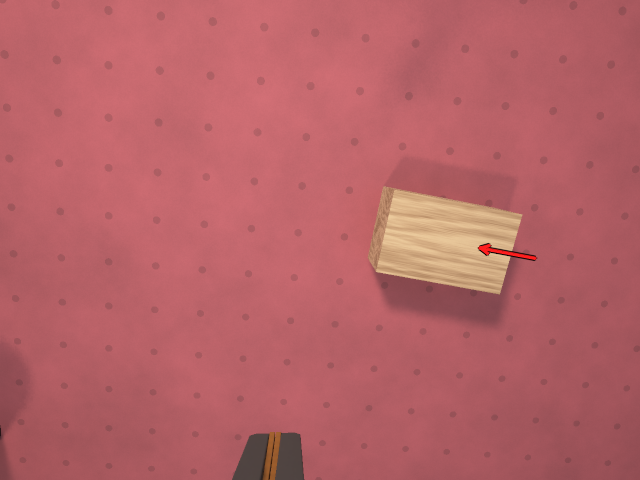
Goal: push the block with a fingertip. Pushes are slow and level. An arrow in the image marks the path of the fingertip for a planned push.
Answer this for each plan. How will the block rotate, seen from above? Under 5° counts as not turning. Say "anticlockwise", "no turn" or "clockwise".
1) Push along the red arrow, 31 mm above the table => no turn
